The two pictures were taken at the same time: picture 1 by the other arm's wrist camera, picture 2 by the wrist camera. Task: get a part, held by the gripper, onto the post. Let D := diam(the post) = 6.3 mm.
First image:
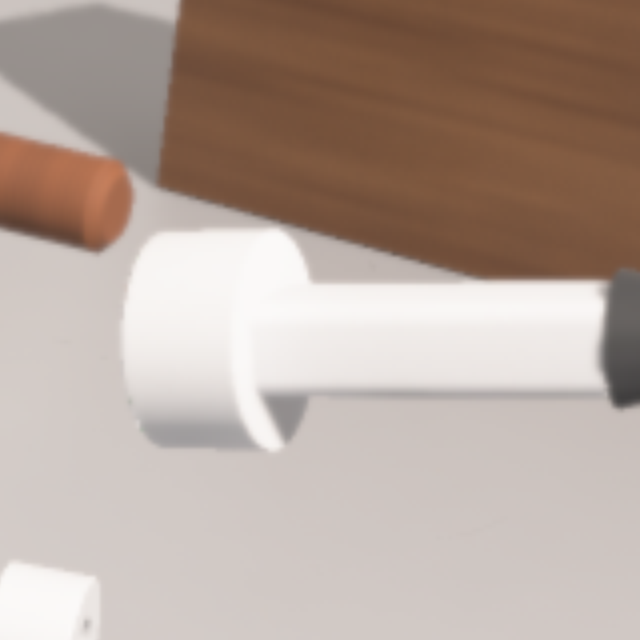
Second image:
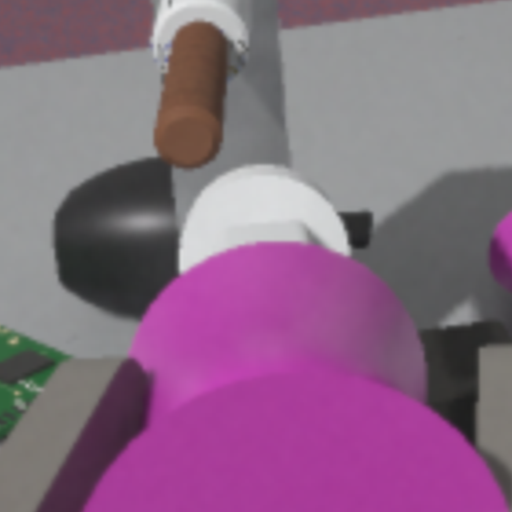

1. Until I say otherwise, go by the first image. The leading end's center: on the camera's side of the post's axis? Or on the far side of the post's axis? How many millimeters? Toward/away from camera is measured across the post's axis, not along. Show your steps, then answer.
The first image: leading end at x=164, y=340, post at x=117, y=209
The second image: leading end at x=263, y=243, post at x=187, y=140
Let g be the gap along the axis, d the offset away from the first image's camera, and s the offset downward in the first image
s ≈ 7.7 mm
In the first image it looks 5.2 mm out along the axis: 0.91 g + 0.41 d - 0.01 s = 5.2
In the second image it looks 8.2 mm across the axis (right is positive): 1.0 d - 0.08 s = 8.2
Solving: g = 1.8 mm, d = 8.8 mm
Answer: 8.8 mm to the far side

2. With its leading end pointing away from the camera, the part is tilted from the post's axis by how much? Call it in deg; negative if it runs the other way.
2

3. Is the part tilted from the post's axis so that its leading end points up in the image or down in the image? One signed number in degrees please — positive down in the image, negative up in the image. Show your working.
Leading end at x=164, y=340
30 mm back along its center line: x=584, y=339
If it were straight, that would be at x=572, y=448
The difference has a component of 108.4 px up in the image
At about 15.54 px/mm, that's 108.4 / 15.54 = 7.0 mm
Its tail end leans asin(7.0 / 30) = 13° that way, so its leading end points down in the image
Answer: 13

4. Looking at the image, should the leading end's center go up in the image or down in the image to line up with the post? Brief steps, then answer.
Leading end at x=164, y=340, post at x=117, y=209
Gap along the axis ≈ 1.8 mm
Pushed straight on, it lands at x=141, y=334
Its miss has a component of 115.2 px down in the image
Scale that way ≈ 14.94 px/mm
Offset = 115.2 / 14.94 = 7.7 mm
Answer: Up

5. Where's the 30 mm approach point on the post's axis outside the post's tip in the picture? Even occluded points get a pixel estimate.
x=540, y=314

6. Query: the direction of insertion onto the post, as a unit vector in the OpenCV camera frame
[-0.88, -0.29, 0.37]

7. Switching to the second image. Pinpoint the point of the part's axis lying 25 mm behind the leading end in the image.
x=268, y=297

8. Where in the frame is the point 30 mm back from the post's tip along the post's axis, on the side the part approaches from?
x=168, y=276

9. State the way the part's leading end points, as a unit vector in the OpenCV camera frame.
[-0.16, -0.12, 0.98]

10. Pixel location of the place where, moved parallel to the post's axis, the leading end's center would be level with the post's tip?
x=263, y=235
